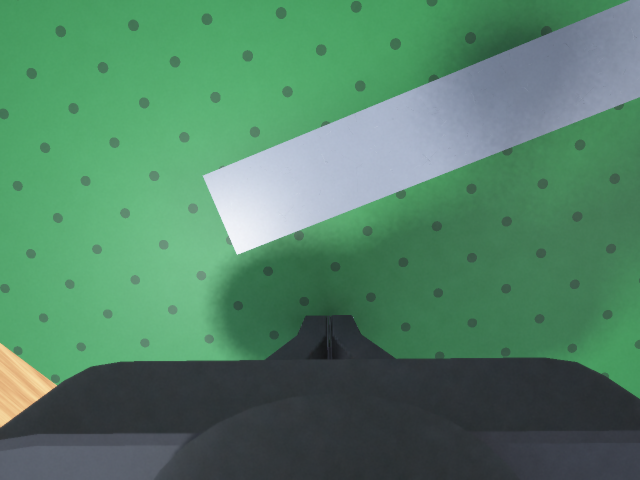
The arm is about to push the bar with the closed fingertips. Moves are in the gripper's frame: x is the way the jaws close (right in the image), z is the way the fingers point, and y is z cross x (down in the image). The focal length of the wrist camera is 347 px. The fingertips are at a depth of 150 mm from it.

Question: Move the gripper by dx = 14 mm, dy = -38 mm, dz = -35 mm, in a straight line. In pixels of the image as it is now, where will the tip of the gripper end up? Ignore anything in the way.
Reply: (372, 269)

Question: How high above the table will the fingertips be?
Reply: 40 mm

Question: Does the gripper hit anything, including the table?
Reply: No.

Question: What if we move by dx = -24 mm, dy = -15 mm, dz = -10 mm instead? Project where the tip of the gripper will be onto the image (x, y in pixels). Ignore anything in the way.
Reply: (268, 311)

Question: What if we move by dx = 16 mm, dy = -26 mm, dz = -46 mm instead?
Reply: (386, 316)

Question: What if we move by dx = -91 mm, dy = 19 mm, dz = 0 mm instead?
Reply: (125, 379)
